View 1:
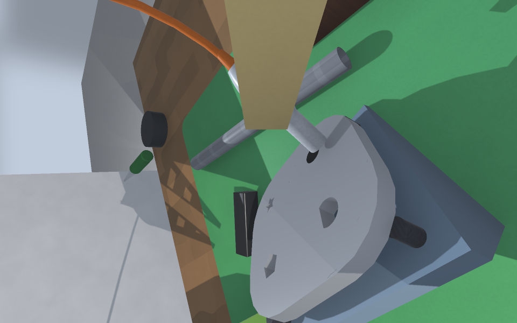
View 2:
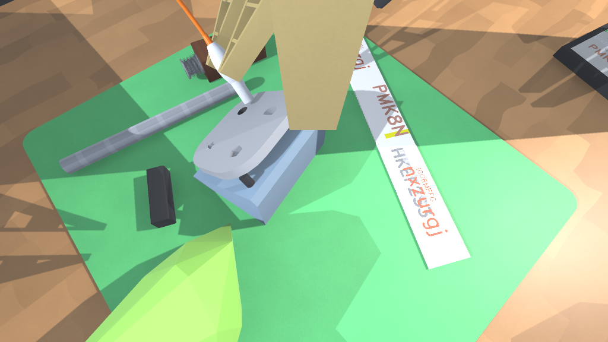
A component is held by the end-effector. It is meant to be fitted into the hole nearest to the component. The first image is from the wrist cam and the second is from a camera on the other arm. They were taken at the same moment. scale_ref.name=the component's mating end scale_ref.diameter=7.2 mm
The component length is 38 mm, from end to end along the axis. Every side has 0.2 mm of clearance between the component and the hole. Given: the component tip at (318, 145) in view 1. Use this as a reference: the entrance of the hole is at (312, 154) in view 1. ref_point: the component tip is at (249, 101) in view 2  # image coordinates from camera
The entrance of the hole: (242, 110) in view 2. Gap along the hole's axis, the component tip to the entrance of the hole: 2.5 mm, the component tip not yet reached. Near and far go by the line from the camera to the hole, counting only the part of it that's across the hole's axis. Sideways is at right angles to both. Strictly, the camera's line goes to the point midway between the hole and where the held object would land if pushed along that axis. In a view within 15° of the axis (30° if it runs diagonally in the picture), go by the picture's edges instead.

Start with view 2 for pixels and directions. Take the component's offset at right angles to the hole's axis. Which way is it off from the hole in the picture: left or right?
Right
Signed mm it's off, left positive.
-7 mm
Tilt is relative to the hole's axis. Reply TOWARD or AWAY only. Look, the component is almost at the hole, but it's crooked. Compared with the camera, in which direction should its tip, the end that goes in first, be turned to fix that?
AWAY
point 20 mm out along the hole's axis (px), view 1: (266, 130)
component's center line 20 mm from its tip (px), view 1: (276, 105)
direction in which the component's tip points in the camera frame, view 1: [0.75, 0.64, 0.17]
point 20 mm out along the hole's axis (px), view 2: (221, 85)
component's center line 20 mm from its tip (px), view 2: (230, 72)
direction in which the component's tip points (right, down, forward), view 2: [0.51, 0.77, 0.38]
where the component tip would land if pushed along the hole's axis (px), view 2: (251, 104)
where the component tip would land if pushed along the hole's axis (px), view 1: (324, 148)
